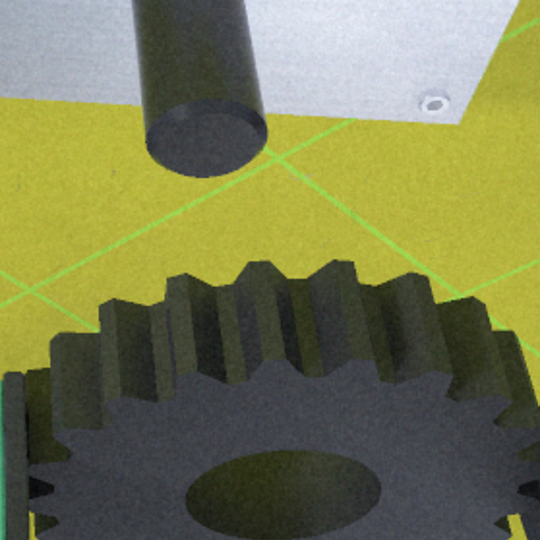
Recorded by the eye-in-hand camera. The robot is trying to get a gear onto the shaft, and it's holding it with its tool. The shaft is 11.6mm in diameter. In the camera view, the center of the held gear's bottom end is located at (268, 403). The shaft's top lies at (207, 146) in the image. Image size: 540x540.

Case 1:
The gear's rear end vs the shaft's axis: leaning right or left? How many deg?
0.0°
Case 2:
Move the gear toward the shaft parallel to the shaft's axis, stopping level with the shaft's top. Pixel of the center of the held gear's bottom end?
(223, 114)
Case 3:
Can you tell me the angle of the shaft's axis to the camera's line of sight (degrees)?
51.6°
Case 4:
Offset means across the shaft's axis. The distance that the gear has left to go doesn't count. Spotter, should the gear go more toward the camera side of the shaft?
No
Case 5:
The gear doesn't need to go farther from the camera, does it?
Yes, it does.
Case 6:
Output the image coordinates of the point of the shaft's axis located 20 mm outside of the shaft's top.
(233, 329)
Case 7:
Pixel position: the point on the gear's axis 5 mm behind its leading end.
(277, 462)
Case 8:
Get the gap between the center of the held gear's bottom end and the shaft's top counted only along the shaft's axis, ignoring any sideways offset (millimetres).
29.5 mm
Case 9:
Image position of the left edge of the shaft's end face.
(156, 152)
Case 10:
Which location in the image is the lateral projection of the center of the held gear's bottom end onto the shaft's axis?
(248, 432)
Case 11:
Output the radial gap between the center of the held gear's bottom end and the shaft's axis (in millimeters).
4.7 mm
